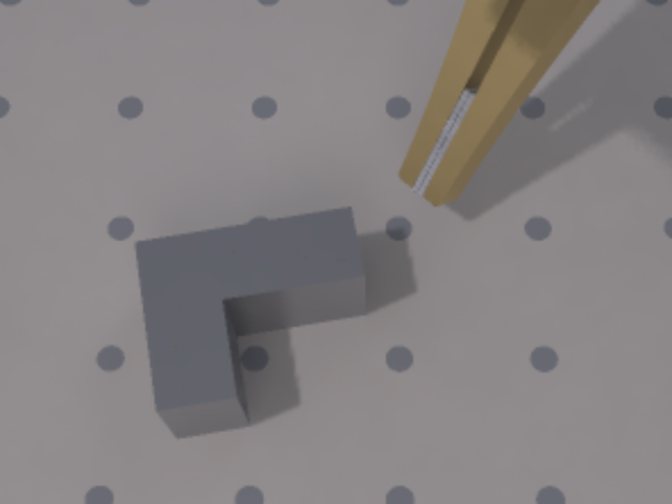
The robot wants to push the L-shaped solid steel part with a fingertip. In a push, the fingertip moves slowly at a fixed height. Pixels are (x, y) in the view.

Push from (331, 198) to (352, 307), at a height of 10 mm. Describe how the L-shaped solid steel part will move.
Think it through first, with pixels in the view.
In the view, it goes mostly down.
The center of mass is at (237, 308). Projected to the push's height, it's at (239, 315).
The push's line passes right of the center of mass.
Pushing down, right of the center of mass, turns it clockwise.
Answer: It slides, and turns clockwise by about 35° (seen from above).
